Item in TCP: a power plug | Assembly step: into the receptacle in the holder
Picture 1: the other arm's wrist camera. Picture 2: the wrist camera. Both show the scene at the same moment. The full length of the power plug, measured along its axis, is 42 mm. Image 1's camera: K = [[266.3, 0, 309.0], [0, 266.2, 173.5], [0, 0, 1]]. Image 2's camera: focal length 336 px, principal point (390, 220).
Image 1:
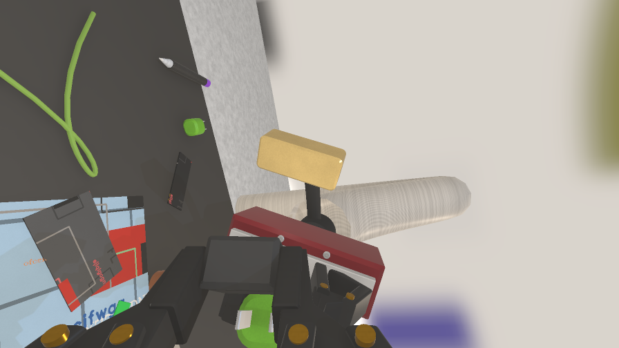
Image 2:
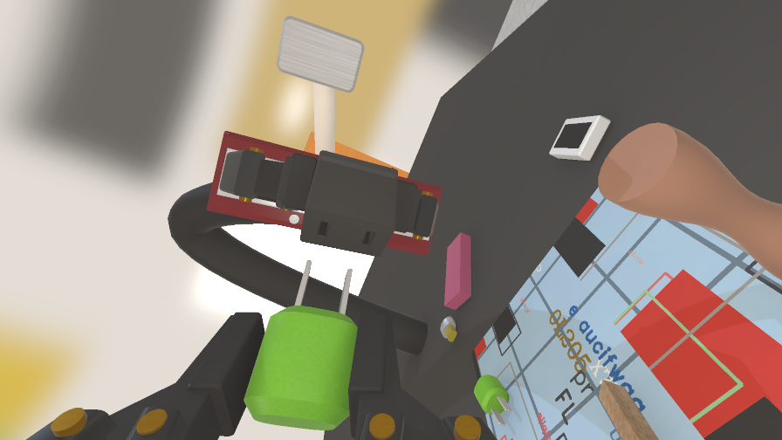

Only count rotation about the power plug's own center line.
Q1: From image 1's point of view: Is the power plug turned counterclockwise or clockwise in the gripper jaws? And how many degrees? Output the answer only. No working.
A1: 15 degrees counterclockwise
